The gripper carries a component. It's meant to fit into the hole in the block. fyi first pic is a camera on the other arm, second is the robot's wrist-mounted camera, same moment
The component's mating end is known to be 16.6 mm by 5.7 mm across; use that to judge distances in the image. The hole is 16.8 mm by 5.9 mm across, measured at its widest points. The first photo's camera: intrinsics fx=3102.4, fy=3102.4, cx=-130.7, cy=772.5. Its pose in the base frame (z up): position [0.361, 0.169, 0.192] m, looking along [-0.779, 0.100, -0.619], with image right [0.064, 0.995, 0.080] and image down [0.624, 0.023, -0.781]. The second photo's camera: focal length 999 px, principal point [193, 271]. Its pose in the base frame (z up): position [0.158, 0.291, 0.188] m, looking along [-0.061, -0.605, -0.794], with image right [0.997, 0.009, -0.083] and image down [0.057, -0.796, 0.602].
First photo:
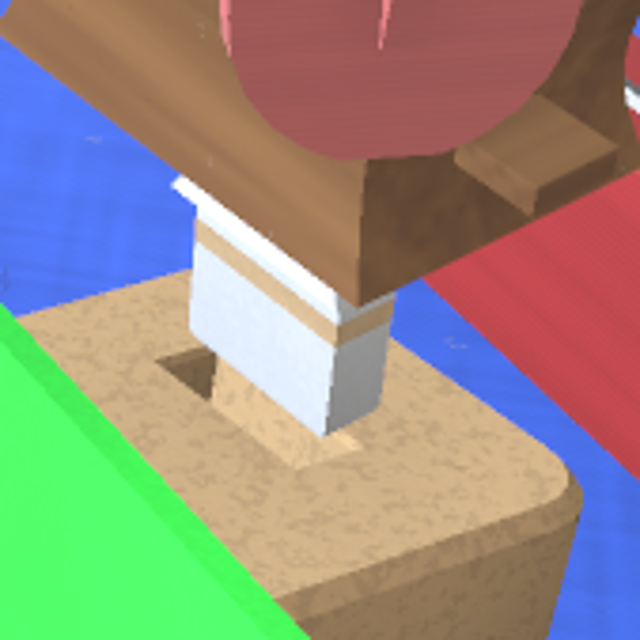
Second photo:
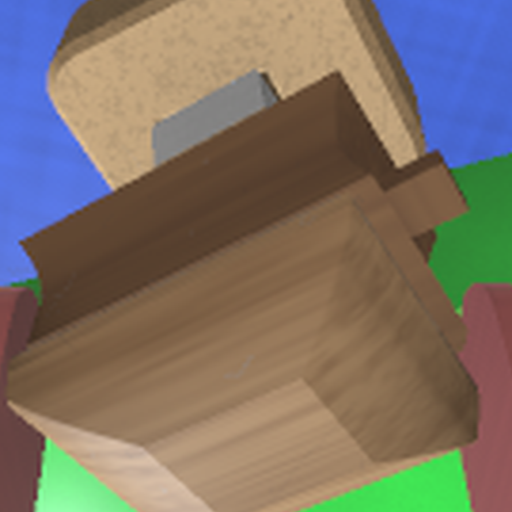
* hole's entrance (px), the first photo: [257, 403]
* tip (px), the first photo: [281, 372]
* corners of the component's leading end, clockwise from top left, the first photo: [192, 334], [244, 309], [373, 411], [321, 438]
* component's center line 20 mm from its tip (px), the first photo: [303, 165]
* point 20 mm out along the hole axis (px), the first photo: [299, 177]
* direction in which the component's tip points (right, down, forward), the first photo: [0.02, 0.68, 0.73]
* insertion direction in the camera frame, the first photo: [-0.08, 0.78, 0.62]
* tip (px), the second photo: [213, 111]
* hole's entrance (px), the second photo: [221, 114]
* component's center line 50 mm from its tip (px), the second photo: [253, 397]
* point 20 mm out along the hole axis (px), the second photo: [211, 193]
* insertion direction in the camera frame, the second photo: [0.08, -0.60, 0.79]
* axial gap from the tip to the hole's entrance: 2.3 mm
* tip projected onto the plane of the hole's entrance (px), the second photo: [214, 103]
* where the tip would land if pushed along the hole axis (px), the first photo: [277, 397]

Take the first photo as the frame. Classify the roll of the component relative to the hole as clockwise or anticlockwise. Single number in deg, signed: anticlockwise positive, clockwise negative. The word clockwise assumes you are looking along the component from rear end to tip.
2

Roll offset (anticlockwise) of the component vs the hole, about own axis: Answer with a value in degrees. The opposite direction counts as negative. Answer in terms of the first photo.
2

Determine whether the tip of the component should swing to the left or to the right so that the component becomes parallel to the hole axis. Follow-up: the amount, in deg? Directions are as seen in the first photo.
left, 4°

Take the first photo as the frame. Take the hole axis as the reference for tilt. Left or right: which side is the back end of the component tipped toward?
Left

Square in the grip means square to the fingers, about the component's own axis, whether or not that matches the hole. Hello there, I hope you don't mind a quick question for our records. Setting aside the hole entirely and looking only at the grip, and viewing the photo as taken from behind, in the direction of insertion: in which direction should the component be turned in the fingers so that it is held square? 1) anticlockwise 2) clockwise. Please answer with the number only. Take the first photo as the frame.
2

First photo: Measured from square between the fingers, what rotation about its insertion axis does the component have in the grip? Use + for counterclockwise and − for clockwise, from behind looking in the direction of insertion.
29°

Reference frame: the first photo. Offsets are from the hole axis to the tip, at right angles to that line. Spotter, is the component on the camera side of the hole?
No

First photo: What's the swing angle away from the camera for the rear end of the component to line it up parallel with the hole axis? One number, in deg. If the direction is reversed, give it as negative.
10

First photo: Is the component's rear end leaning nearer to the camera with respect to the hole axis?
yes

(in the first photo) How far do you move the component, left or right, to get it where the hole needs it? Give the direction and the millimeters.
1.5 mm left

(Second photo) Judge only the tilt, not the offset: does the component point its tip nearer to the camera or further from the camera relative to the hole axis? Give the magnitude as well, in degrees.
nearer, 5°

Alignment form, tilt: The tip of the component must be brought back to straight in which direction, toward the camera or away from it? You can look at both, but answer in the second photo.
The tip must be brought back 5° away from the camera.
